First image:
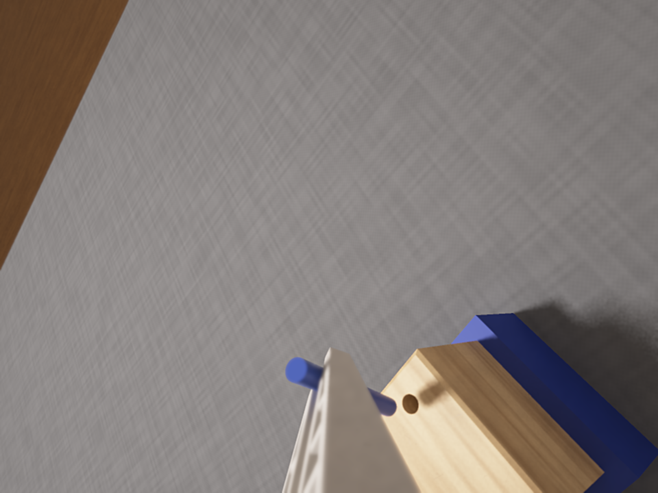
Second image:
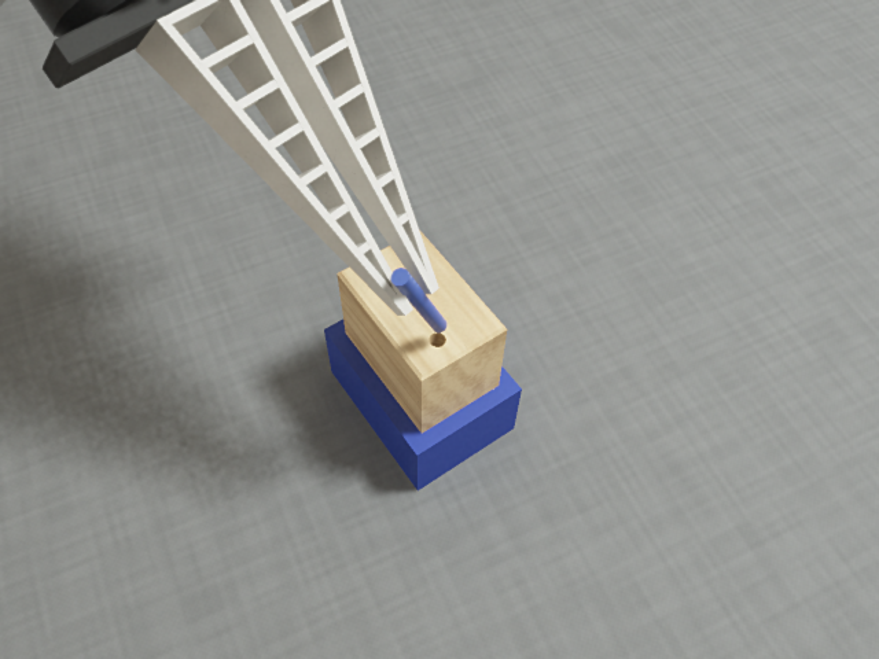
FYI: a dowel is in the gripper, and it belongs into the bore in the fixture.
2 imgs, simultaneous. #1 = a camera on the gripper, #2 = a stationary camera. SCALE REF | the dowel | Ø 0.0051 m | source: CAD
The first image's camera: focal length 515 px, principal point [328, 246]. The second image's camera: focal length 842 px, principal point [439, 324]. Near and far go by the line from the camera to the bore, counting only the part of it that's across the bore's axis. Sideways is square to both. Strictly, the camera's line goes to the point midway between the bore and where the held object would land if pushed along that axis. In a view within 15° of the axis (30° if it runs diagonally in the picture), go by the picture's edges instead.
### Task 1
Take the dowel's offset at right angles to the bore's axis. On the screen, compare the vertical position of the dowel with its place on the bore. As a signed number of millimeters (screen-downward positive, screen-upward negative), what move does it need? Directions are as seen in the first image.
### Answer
+1 mm
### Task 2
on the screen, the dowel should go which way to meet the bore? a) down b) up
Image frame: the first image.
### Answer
a
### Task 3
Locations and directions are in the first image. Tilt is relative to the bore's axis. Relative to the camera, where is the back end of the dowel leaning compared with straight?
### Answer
Toward the camera
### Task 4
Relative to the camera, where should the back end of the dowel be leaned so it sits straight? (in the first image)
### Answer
Away from the camera
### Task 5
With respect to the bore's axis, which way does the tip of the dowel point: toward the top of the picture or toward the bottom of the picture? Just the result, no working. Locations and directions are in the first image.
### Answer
Down
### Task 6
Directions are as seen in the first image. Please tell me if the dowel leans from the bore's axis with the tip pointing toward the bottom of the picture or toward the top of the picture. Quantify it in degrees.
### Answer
Down, 14°
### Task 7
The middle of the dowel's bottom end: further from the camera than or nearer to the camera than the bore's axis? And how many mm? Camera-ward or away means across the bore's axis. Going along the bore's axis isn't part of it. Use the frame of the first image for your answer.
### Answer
0 mm
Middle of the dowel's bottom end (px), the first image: [388, 407]
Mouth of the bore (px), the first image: [410, 404]
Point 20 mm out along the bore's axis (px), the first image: [367, 416]
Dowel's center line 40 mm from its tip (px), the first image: [313, 376]
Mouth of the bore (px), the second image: [437, 339]
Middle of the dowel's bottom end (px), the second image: [439, 325]
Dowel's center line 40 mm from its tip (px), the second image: [406, 285]
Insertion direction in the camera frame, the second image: [-0.01, 0.55, 0.84]
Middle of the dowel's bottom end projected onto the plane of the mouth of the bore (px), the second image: [439, 341]
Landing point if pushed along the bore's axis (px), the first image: [408, 401]
